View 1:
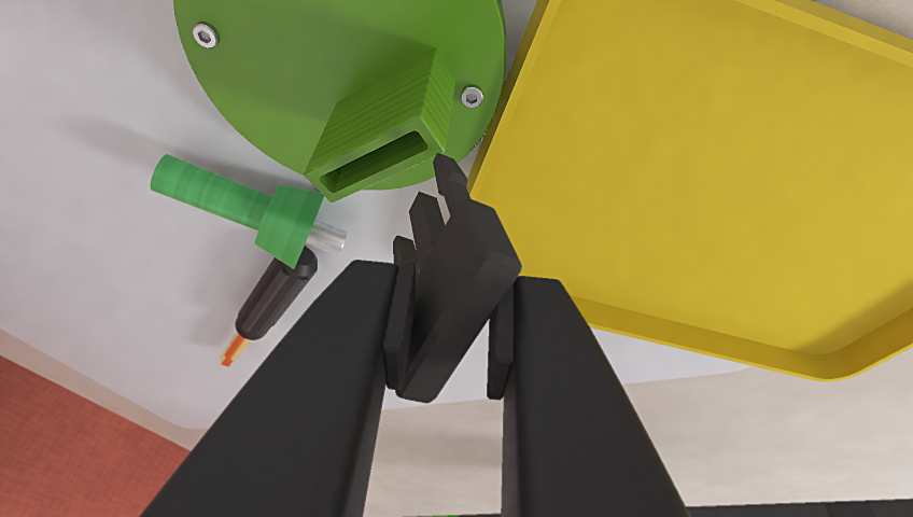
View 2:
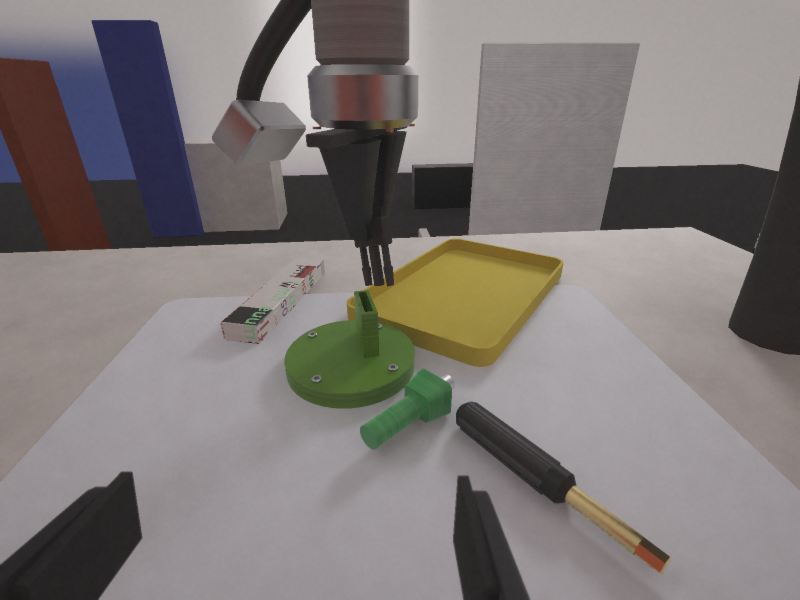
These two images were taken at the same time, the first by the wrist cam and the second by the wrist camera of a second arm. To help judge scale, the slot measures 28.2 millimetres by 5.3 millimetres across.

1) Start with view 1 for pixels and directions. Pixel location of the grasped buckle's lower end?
(422,203)
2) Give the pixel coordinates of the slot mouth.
(371,163)
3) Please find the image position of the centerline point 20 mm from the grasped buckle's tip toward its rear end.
(434,253)
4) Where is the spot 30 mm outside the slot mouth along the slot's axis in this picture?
(339,262)
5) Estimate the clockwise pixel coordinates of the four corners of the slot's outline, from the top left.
(316,178), (416,129), (429,148), (332,194)
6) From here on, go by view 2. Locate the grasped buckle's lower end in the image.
(379,285)
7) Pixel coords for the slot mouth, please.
(365,301)
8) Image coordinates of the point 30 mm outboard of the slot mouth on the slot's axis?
(363,257)
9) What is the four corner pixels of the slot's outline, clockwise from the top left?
(358,292), (365,291), (373,311), (364,312)
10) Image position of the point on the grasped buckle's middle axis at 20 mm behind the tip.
(374,255)
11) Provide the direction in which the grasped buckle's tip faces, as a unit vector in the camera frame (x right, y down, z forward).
[0.14, 0.98, 0.17]
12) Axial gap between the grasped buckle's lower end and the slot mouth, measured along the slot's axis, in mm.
6.4 mm
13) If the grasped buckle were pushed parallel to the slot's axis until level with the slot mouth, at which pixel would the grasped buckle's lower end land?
(379,294)
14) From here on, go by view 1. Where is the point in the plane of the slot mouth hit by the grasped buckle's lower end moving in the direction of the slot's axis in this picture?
(425,185)
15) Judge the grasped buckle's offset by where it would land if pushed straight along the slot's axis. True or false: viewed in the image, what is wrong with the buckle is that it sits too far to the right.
True
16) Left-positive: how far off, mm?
-13.2 mm
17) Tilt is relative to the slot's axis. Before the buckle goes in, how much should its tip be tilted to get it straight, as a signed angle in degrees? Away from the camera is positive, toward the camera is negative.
-16°
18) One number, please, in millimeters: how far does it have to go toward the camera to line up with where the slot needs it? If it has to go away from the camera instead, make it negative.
+1.9 mm
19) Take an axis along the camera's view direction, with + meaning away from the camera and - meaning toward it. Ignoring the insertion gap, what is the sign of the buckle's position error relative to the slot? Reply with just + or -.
+
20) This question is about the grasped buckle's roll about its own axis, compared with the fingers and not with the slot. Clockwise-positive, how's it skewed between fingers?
+23°
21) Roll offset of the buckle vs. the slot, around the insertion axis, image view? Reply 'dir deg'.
ccw 32
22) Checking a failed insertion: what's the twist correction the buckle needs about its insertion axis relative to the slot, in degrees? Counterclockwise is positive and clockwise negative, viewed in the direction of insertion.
-32°
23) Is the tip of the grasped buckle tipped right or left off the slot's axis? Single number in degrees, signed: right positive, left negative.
-10
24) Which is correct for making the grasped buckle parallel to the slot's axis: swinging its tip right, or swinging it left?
Right
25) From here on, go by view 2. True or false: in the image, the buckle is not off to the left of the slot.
True
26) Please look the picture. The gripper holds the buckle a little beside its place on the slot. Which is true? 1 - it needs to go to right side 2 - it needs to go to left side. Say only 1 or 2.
2
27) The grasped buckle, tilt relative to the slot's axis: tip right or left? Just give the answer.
Right
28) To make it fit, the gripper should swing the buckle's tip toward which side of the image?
Left
